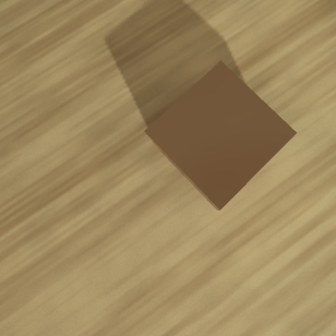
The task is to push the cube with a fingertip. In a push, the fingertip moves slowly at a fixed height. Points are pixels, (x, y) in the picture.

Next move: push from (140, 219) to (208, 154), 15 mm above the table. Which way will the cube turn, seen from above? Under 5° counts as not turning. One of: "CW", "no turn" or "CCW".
no turn
